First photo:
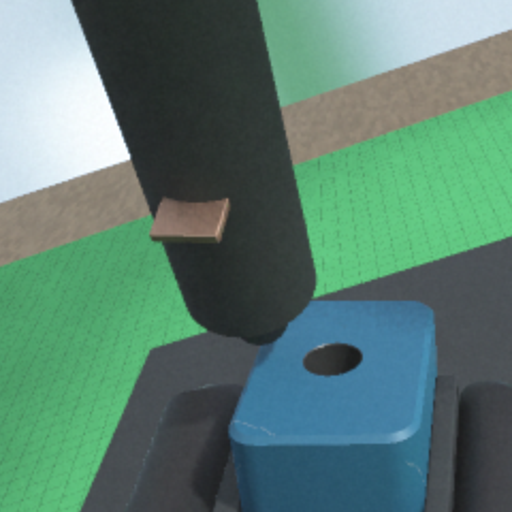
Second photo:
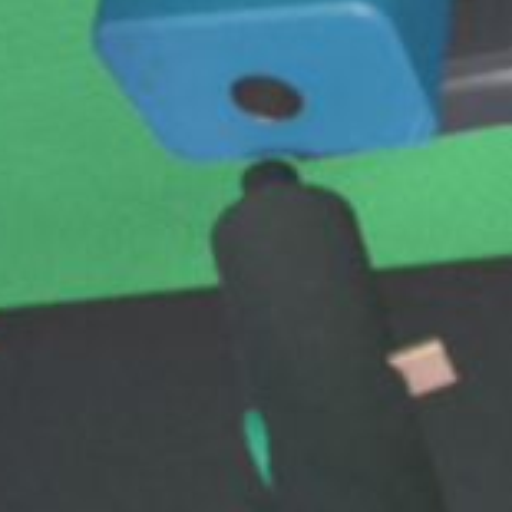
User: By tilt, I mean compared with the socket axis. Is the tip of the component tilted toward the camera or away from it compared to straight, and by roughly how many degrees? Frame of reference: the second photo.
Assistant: Away from the camera, 10°

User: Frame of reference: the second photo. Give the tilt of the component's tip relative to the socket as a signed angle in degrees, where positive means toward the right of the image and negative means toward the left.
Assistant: -18°

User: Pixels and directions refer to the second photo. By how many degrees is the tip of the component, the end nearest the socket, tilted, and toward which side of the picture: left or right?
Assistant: 18° to the left

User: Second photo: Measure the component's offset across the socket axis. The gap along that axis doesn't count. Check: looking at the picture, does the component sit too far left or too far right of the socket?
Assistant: Too far right

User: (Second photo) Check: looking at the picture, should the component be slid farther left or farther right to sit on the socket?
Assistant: Farther left

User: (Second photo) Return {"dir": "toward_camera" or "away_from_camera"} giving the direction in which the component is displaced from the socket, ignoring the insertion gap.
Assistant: {"dir": "away_from_camera"}

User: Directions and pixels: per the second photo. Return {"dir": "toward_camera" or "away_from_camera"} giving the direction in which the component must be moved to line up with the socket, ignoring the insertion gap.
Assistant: {"dir": "toward_camera"}
